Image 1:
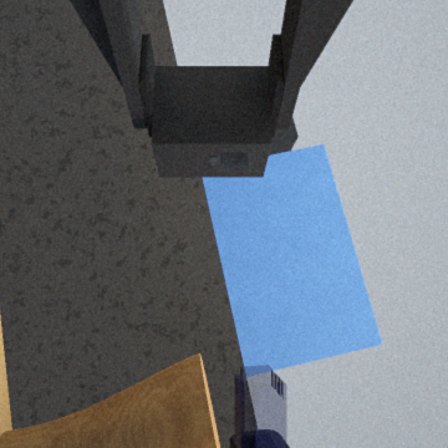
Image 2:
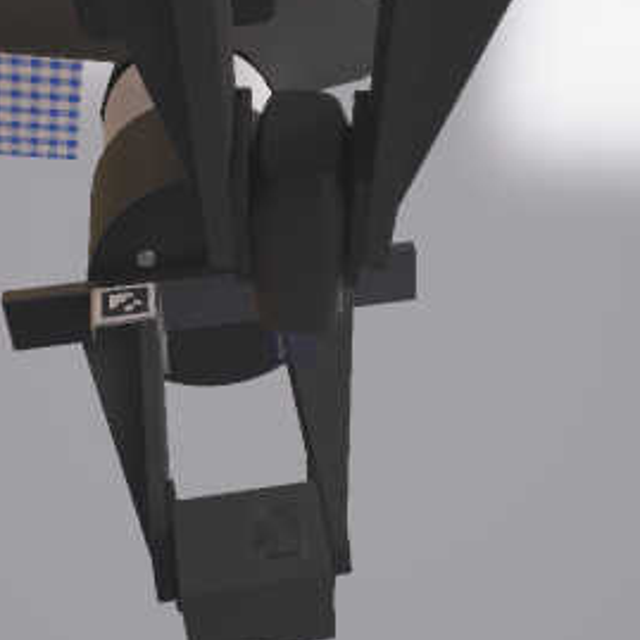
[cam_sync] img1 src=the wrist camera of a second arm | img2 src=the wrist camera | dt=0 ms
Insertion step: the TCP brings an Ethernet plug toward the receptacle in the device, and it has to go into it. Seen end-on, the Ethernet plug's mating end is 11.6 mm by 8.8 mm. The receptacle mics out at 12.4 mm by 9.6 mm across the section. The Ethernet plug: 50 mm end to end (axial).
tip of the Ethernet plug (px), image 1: (262,374)
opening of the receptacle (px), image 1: (235,162)
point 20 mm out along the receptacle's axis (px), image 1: (237,241)
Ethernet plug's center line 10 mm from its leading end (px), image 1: (262,422)
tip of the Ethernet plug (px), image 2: (296,333)
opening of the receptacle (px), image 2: (281,531)
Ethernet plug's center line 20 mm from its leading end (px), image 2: (298,266)
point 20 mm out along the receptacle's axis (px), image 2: (275,458)
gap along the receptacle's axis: 48.7 mm
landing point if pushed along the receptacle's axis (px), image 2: (308,528)
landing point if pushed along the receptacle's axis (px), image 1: (255,162)

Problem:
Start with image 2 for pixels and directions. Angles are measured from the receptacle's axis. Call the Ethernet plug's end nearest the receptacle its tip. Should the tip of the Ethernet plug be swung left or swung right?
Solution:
It should be swung right.

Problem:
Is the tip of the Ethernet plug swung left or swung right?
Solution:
It's swung left.

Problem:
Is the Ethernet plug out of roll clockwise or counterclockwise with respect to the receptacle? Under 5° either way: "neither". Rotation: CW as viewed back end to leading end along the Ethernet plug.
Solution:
clockwise

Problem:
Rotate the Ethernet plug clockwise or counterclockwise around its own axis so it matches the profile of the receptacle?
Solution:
counterclockwise

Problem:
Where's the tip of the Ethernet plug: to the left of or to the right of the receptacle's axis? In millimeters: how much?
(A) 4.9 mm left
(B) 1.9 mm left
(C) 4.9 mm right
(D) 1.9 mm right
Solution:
C

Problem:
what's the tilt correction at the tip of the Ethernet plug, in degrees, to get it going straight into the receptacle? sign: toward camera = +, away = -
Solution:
+21°

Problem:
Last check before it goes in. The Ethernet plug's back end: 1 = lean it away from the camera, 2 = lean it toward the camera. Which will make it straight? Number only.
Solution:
1
